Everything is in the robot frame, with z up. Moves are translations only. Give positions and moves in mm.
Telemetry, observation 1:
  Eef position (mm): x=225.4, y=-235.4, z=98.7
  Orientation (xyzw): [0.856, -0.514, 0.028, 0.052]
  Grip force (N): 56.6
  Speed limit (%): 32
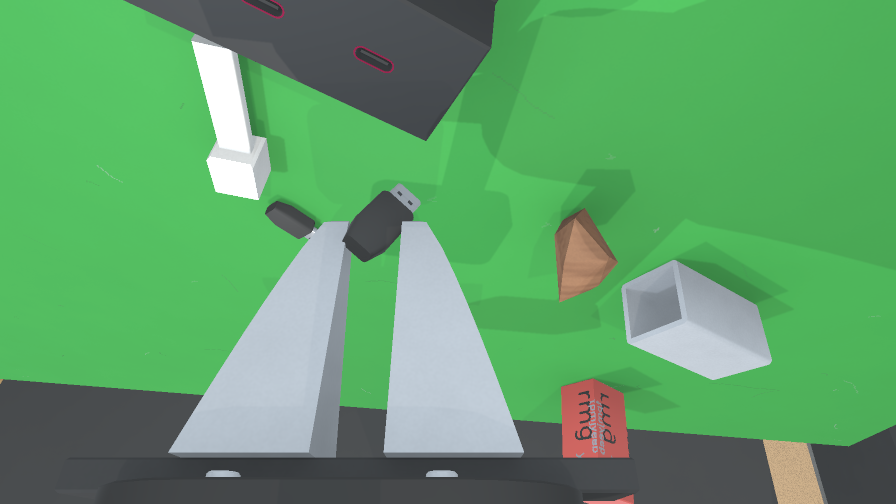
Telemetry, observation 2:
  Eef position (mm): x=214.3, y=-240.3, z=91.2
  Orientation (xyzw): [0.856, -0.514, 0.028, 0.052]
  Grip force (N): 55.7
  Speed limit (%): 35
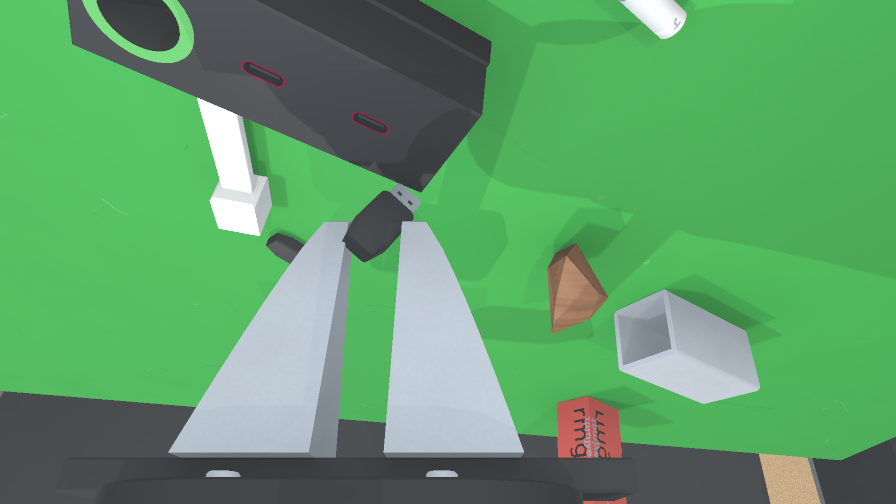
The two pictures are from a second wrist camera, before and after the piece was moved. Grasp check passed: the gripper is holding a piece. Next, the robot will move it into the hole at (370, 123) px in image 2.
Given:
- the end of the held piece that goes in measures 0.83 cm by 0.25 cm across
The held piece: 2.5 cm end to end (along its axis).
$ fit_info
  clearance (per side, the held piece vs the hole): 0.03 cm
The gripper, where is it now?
x=214.3, y=-240.3, z=91.2
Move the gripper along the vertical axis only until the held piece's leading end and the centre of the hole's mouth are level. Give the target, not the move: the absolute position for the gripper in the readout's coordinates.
x=214.3, y=-240.3, z=89.4
